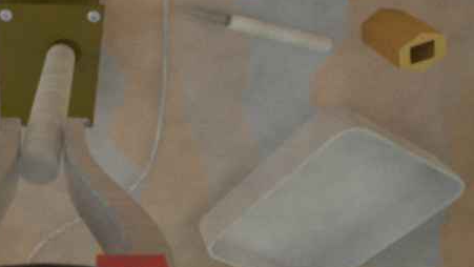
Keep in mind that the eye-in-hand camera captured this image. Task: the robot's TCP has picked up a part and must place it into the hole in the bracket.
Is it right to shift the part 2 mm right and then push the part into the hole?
No. Swing the part's back end 7° right and 6° farther from the camera, pivoting on its tip. Then make that move, and push it straight in.
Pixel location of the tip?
x=60, y=57
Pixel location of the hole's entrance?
x=64, y=53
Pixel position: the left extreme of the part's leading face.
x=47, y=57
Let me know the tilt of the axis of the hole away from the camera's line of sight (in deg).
30°
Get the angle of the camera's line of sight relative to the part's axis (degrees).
26°
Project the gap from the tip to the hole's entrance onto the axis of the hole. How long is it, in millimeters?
4 mm
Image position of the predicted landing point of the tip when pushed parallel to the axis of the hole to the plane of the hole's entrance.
x=60, y=53
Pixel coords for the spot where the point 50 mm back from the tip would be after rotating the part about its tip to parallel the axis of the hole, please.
x=65, y=114
